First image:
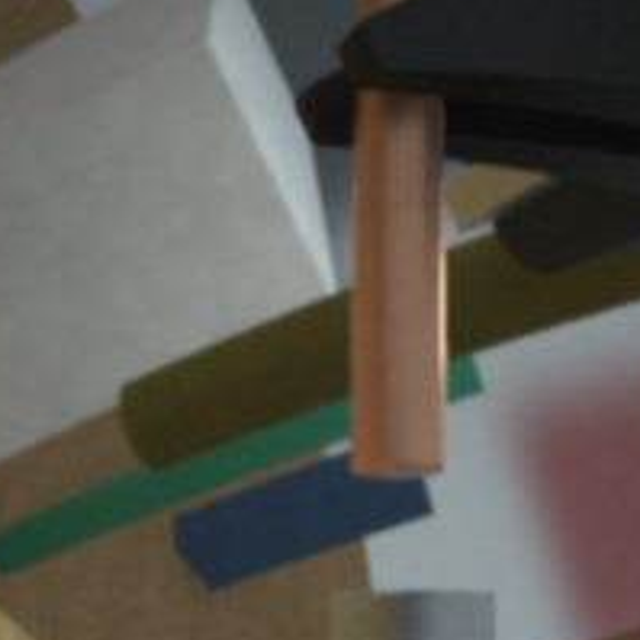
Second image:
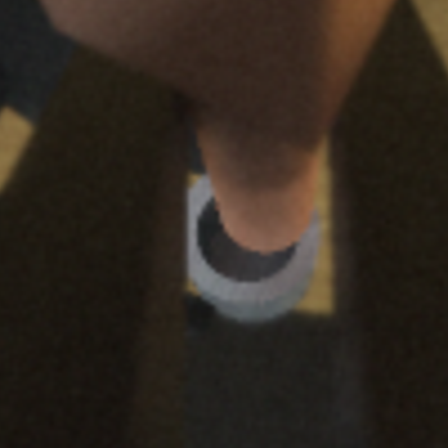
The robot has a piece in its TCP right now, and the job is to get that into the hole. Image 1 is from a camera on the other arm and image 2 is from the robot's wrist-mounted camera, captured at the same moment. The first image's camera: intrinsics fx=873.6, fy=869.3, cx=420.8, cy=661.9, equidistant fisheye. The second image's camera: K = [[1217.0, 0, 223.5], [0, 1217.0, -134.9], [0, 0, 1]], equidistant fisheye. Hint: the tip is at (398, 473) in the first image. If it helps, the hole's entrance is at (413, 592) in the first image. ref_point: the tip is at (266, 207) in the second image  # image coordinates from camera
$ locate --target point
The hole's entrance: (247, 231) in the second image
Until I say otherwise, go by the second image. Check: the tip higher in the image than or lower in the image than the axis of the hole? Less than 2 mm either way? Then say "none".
none
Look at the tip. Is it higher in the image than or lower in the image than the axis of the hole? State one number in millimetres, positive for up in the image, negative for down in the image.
+0.5
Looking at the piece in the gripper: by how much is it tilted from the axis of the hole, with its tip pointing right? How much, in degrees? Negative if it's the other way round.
0
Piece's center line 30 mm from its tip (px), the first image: (399, 136)
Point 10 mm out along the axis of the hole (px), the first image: (413, 465)
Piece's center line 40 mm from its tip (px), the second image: (255, 64)
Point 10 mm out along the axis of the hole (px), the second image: (244, 212)
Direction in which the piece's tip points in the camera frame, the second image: [0.05, 0.44, 0.90]
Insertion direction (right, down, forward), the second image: [0.04, 0.44, 0.90]
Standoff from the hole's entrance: 9.5 mm
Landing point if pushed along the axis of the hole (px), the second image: (267, 226)
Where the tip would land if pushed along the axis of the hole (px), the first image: (397, 592)
